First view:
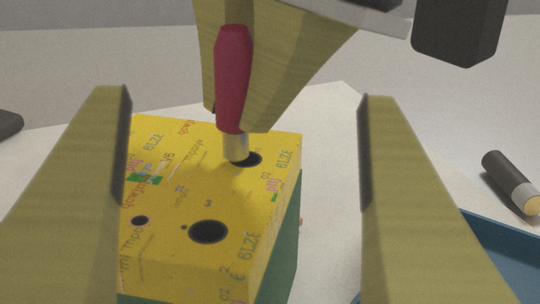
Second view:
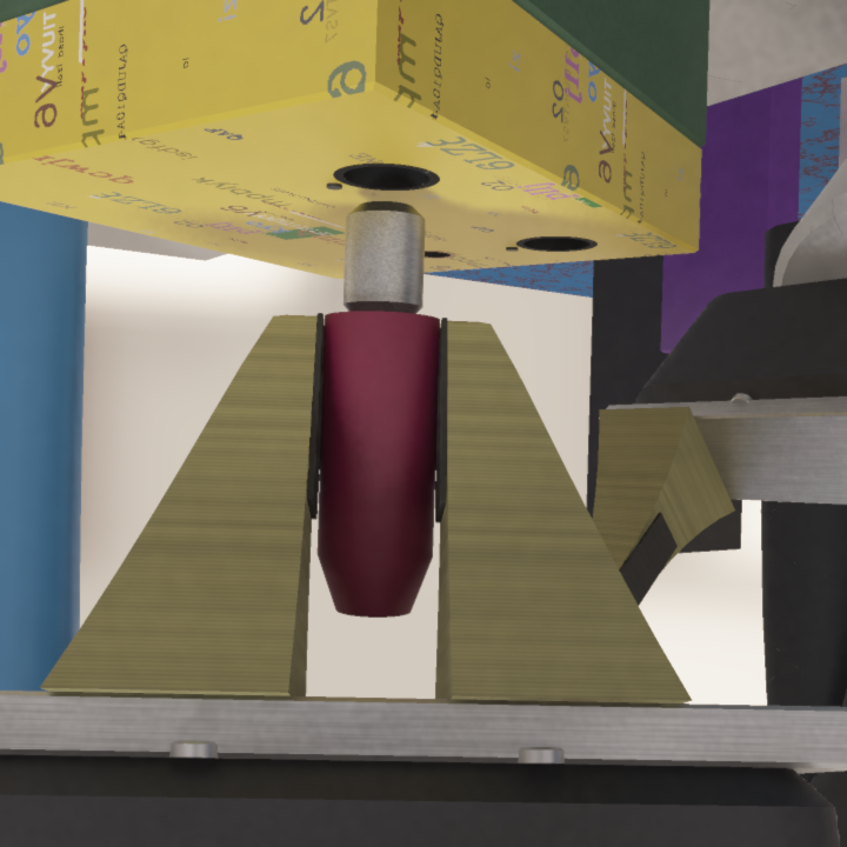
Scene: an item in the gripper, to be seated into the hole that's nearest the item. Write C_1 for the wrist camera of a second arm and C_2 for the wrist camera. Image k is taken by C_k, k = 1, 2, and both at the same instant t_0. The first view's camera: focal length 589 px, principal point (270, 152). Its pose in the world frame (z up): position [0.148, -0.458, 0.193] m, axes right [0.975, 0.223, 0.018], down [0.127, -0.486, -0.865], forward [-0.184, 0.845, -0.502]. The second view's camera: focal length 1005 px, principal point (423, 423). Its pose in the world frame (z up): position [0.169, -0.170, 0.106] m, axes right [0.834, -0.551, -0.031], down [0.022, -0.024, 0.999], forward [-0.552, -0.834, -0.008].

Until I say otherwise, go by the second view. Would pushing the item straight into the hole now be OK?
No. Move the item 5 mm to the near side. Then slide it straight in.
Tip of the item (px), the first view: (235, 157)
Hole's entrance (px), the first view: (245, 159)
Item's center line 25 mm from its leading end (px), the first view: (235, 97)
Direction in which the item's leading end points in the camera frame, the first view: [-0.02, 0.86, 0.50]
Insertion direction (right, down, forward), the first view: [-0.02, 0.86, 0.50]
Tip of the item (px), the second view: (386, 207)
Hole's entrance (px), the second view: (386, 177)
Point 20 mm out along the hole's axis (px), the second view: (381, 341)
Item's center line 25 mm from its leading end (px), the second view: (379, 405)
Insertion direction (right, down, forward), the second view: [0.03, -1.00, 0.01]
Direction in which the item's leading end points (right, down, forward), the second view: [0.03, -1.00, 0.01]
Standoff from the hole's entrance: 3 mm
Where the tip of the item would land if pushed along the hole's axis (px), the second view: (386, 187)
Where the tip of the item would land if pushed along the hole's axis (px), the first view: (236, 163)
